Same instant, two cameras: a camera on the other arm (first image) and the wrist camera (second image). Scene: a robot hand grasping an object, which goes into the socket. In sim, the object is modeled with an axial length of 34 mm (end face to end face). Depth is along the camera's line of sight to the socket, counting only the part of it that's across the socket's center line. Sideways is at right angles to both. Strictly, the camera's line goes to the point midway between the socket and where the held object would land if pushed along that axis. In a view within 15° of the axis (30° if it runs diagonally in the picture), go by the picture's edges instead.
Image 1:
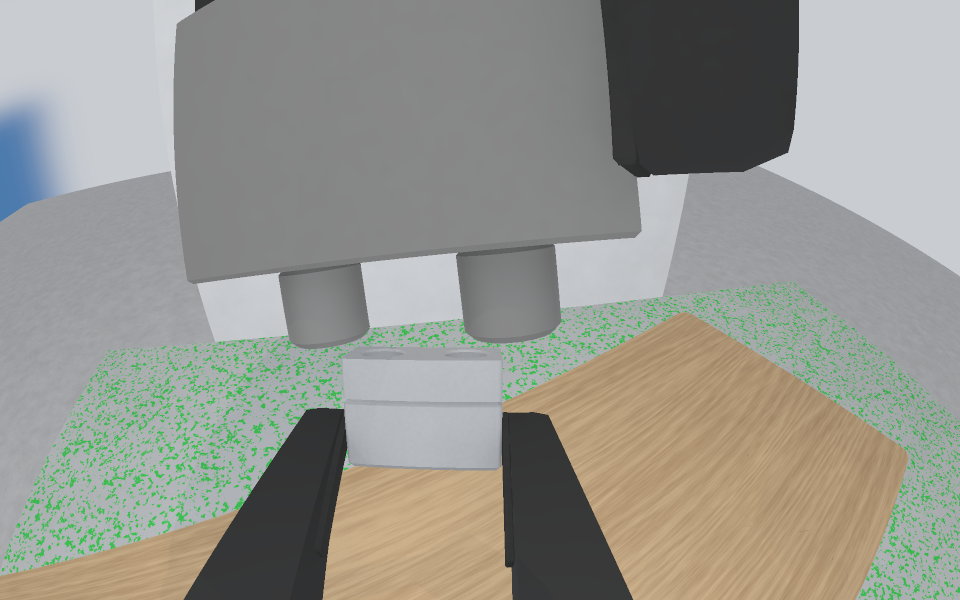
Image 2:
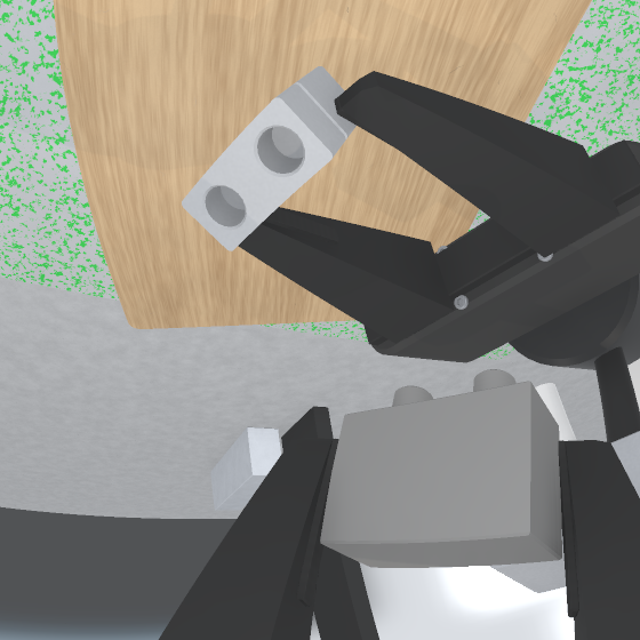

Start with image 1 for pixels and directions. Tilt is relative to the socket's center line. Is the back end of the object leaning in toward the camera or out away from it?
toward
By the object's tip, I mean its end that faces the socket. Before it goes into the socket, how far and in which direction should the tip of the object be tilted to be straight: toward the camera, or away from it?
4.9° toward the camera
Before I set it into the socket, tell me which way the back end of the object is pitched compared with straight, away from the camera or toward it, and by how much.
Toward the camera by 4.9°
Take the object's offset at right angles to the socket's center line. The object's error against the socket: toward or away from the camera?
Toward
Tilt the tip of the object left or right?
Left
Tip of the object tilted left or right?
Right
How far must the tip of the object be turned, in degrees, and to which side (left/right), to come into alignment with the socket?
6.9 degrees, left
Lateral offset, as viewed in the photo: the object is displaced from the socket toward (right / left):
Left
